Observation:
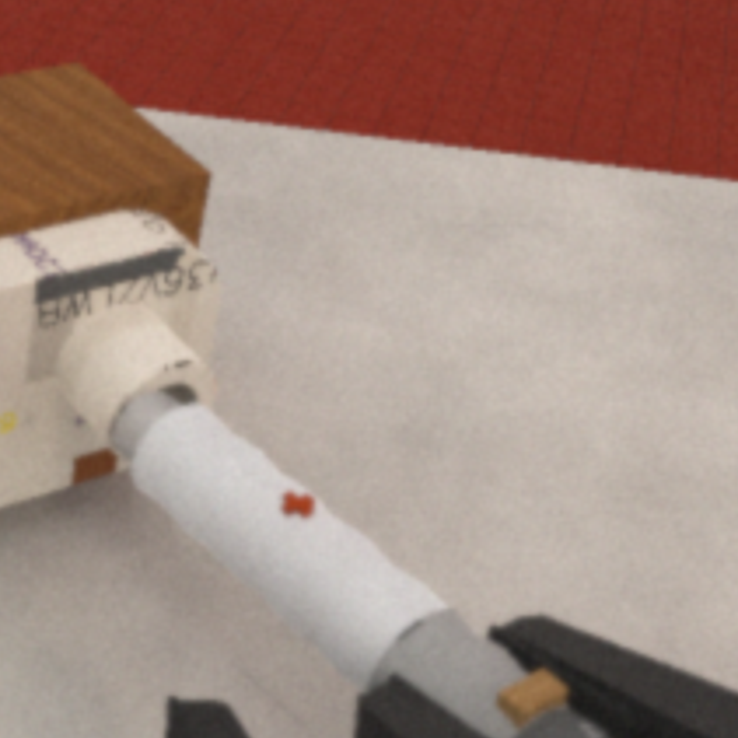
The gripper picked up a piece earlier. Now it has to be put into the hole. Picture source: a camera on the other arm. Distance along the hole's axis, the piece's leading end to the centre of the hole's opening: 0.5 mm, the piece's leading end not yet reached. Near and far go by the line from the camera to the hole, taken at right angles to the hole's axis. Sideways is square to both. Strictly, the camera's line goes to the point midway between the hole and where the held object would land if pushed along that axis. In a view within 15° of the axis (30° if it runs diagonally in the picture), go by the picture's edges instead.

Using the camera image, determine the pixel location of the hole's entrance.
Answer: (164, 414)
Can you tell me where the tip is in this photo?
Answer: (142, 422)
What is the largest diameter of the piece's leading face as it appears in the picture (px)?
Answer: 71 px
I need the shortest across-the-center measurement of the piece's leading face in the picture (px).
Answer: 44 px
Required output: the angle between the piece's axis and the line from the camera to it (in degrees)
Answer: 52°
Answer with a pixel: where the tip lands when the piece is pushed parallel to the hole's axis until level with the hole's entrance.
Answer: (140, 419)
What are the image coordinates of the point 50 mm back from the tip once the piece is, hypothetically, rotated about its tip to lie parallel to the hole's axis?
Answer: (394, 695)
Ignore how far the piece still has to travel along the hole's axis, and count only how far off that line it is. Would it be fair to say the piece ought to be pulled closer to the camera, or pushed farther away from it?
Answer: pushed
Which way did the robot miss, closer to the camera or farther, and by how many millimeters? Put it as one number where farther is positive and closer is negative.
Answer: -2.6 mm
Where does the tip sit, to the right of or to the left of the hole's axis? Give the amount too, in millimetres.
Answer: Left, 2.8 mm
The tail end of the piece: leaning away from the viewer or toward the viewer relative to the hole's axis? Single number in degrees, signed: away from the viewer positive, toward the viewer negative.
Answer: 0
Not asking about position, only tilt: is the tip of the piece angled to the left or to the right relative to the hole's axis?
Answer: Left
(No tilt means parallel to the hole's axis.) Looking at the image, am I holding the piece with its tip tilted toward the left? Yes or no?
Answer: Yes
